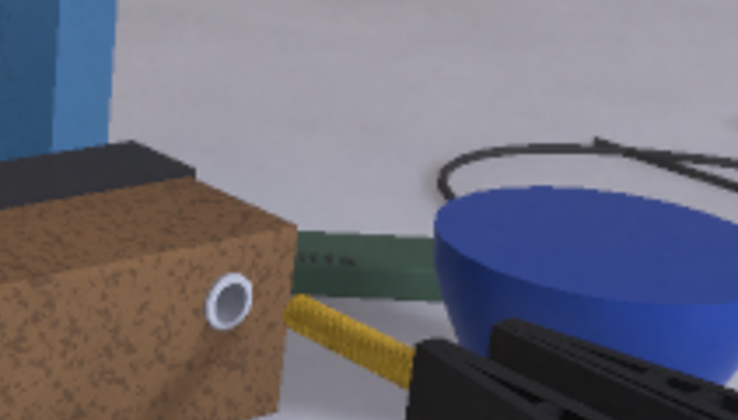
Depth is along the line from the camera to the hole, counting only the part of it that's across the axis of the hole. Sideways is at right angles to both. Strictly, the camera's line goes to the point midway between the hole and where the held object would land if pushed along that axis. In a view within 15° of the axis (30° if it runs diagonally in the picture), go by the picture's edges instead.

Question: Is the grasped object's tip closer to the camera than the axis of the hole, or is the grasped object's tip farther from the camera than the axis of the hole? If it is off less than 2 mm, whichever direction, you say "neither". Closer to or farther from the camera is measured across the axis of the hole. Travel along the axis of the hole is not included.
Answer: farther
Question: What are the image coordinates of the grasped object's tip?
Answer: (296, 311)
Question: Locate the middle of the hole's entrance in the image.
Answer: (231, 303)
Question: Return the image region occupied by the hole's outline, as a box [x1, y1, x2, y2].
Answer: [214, 283, 247, 323]
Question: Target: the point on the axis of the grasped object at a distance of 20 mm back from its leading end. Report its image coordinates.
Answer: (389, 359)
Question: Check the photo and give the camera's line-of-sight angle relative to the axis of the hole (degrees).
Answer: 46.6°
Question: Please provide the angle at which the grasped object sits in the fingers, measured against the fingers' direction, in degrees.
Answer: 0.0°
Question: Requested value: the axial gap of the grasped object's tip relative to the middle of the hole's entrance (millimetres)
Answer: 7.8 mm
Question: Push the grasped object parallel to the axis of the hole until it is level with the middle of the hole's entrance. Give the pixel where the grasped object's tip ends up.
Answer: (262, 294)
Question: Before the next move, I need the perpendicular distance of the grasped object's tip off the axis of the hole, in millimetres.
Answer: 6.4 mm
